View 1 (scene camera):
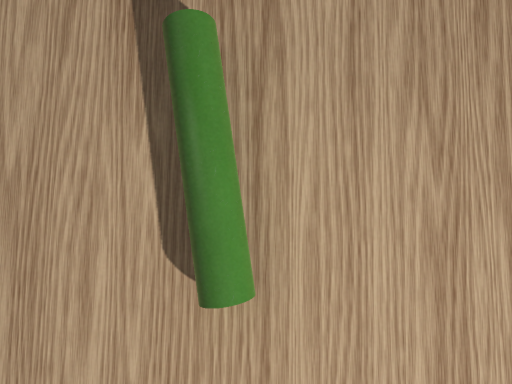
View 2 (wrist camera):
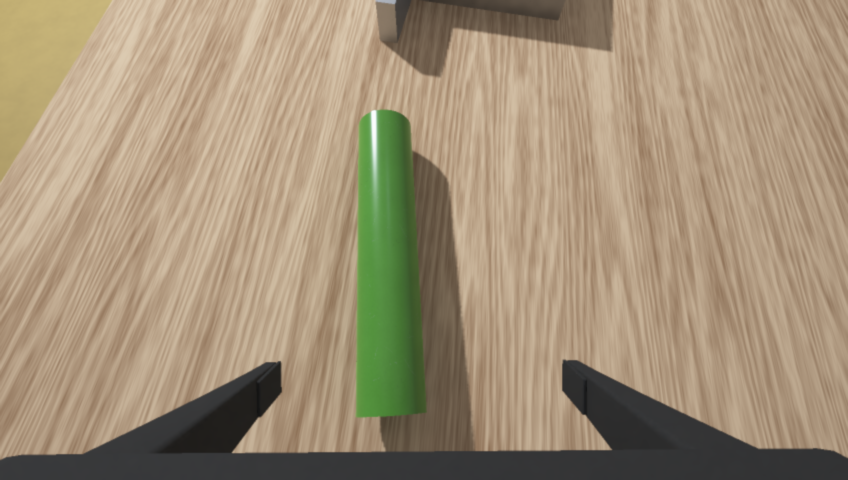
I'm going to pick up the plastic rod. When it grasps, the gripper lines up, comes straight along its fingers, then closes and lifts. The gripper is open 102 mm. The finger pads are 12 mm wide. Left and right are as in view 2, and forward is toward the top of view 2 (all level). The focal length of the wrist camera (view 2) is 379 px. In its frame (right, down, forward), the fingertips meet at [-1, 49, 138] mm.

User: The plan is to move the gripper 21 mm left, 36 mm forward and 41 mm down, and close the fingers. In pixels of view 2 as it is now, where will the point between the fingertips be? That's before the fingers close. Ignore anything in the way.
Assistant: [380, 303]

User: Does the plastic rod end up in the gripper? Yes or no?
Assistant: No

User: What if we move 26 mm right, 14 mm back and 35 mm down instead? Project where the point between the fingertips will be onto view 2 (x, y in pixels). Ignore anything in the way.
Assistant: [482, 413]

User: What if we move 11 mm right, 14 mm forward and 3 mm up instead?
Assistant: [452, 334]

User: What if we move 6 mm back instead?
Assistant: [422, 393]

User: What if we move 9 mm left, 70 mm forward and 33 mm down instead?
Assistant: [404, 234]

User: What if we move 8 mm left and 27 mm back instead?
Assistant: [398, 460]

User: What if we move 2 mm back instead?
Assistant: [422, 381]

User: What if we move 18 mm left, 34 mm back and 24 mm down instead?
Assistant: [375, 472]
